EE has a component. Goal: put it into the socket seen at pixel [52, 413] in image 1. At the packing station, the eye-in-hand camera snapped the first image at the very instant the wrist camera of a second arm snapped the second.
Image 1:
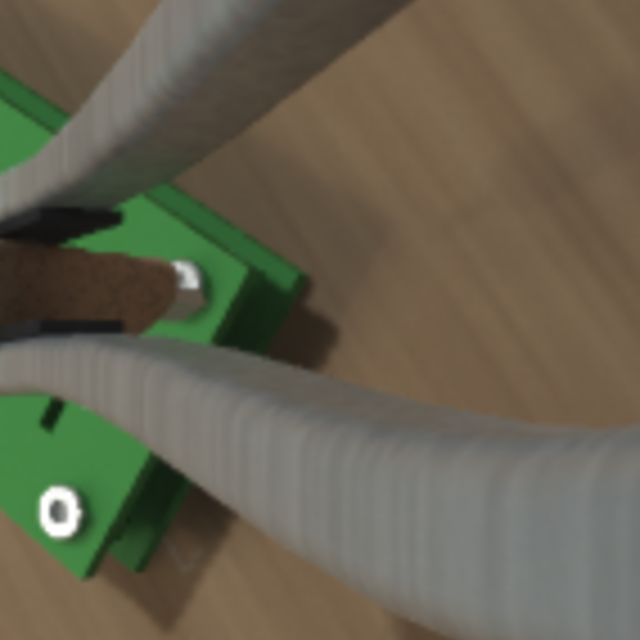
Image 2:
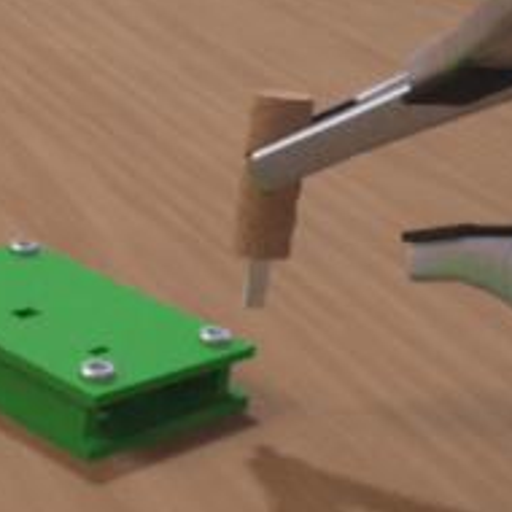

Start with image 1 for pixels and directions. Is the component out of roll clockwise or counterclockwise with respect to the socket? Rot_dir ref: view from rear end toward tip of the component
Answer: clockwise
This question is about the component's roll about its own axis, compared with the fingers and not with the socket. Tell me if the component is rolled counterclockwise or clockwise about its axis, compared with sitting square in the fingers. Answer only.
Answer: counterclockwise
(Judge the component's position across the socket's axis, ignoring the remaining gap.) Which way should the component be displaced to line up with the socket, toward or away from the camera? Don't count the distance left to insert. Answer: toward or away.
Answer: away
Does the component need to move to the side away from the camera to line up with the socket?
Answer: Yes
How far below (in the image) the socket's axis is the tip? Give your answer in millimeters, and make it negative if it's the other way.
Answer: -11.5
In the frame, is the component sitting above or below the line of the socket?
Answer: Above
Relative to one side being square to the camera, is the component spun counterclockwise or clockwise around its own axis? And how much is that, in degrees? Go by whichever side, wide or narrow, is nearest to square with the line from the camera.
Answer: Unclear from this view: somewhere between 8 degrees counterclockwise and 48 degrees counterclockwise. I'd look again from closer, or from another side.
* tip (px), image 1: (190, 306)
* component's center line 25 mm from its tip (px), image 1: (32, 290)
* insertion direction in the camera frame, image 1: [0.67, -0.02, 0.74]
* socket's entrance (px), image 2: (100, 350)
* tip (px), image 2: (252, 306)
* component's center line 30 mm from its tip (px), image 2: (276, 144)
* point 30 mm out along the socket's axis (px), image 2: (117, 186)
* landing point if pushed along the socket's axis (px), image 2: (246, 352)
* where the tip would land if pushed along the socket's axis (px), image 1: (239, 309)
